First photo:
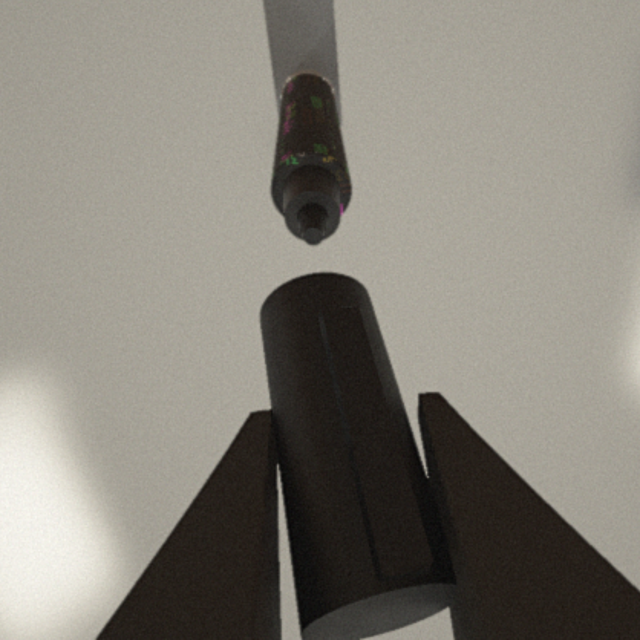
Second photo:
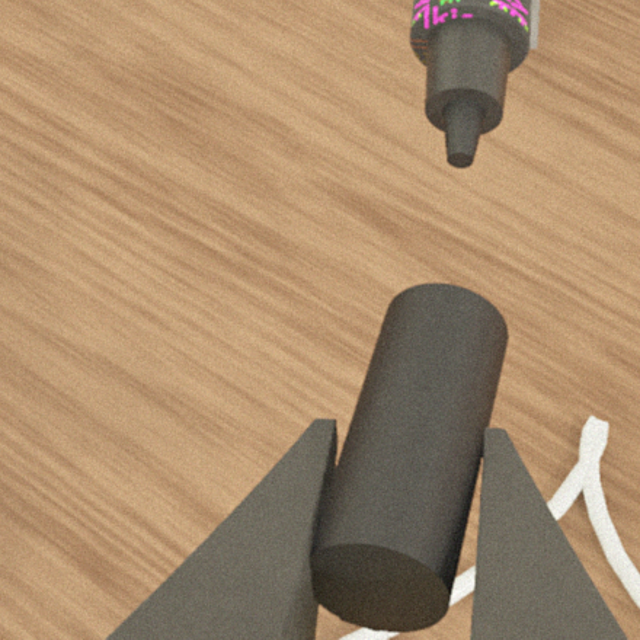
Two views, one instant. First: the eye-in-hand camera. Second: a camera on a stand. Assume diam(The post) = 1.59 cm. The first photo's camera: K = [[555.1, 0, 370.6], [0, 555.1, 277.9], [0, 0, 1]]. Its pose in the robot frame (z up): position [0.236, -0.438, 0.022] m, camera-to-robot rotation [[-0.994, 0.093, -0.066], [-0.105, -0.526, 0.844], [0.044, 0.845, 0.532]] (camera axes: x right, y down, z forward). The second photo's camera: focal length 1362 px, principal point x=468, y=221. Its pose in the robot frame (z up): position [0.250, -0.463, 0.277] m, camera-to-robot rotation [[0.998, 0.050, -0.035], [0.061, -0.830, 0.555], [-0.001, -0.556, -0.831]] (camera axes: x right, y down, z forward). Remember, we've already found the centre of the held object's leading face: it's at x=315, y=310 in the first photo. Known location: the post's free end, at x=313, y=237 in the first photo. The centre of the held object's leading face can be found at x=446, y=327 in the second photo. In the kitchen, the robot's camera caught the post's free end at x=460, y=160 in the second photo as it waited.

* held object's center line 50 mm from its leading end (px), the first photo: x=382, y=609
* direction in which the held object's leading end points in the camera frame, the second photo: [0.18, -0.65, 0.74]
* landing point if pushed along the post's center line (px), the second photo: x=459, y=166
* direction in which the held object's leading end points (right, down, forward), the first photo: [-0.23, -0.71, 0.67]
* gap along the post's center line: 32.7 mm
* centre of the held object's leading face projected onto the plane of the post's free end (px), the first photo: x=312, y=230
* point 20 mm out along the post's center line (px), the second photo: x=452, y=256
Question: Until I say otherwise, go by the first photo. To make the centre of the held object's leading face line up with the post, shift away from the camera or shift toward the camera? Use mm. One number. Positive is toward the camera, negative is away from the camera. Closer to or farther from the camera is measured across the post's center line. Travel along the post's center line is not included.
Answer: -1.8
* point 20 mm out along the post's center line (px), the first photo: x=315, y=282
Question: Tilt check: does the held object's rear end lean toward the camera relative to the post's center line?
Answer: no
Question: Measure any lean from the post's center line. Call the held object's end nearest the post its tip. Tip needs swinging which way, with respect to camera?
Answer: Away from the camera.
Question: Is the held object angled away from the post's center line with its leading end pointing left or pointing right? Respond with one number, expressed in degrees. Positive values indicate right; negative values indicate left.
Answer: -8
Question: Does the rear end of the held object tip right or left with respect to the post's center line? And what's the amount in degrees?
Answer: right, 8°
